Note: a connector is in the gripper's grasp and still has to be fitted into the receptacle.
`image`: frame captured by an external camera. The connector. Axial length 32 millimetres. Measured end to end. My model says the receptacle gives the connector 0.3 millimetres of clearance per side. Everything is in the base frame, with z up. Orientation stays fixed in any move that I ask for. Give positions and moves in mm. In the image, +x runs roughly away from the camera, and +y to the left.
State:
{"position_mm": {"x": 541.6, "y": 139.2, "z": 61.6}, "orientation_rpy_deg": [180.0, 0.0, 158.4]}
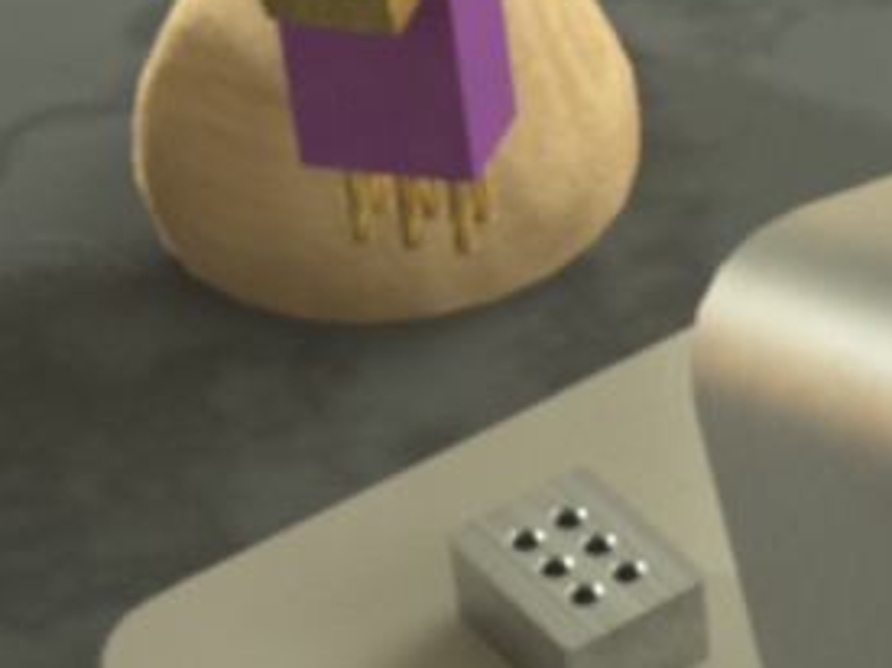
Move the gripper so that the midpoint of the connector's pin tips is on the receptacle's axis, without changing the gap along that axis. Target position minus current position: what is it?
{"x": -0.5, "y": -7.4, "z": 0.0}
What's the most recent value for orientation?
[180.0, 0.0, 158.4]
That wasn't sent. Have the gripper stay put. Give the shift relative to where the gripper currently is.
{"x": 0.0, "y": 0.0, "z": 0.0}
